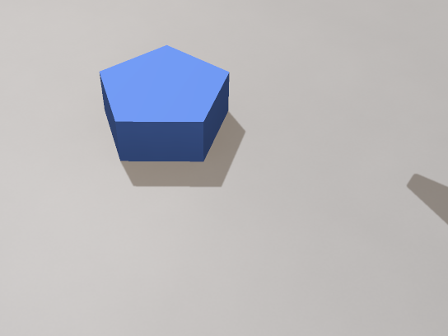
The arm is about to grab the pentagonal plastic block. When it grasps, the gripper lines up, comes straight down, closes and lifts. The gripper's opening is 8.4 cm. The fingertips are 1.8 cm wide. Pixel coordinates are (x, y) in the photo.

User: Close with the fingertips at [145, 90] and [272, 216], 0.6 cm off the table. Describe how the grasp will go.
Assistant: A finger hits the pentagonal plastic block on the way in.
